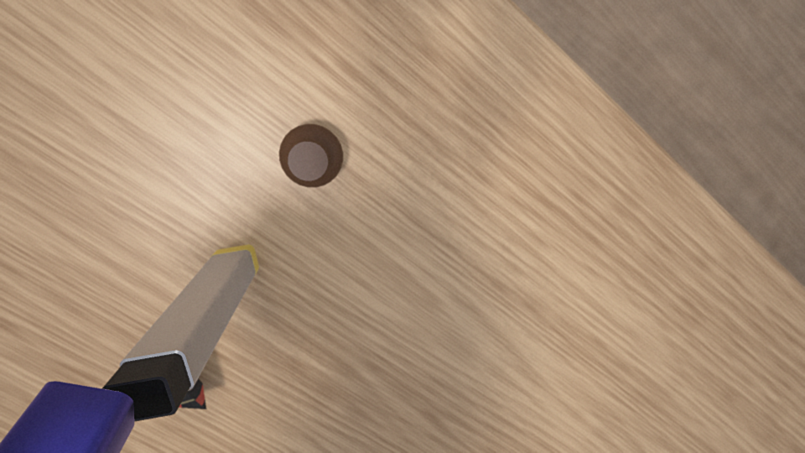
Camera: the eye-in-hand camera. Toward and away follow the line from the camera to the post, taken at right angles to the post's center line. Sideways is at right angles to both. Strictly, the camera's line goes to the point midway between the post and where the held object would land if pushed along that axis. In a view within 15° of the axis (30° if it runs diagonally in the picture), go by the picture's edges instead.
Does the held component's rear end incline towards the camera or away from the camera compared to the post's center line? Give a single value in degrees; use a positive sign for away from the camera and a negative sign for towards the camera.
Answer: 16

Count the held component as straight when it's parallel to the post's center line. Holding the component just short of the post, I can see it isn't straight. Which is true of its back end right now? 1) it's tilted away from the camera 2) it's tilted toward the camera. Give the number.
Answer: 1

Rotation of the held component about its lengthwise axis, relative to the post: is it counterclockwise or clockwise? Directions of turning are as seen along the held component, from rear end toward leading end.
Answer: clockwise

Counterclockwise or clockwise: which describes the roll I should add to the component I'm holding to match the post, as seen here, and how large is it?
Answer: Counterclockwise, 23°.

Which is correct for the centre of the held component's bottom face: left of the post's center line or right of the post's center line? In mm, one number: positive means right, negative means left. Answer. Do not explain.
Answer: -9

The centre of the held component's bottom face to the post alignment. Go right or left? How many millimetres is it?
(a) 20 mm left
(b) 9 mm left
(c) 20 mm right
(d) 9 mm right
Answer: d
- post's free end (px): [139, 400]
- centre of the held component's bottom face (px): [91, 405]
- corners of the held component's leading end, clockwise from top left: [43, 377], [134, 393], [135, 431], [50, 417]
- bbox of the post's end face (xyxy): [99, 375, 178, 425]
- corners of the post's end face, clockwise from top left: [99, 386], [165, 375], [178, 413], [114, 425]
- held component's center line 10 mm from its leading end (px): [68, 441]
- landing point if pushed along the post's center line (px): [104, 390]
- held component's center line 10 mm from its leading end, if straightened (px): [68, 432]
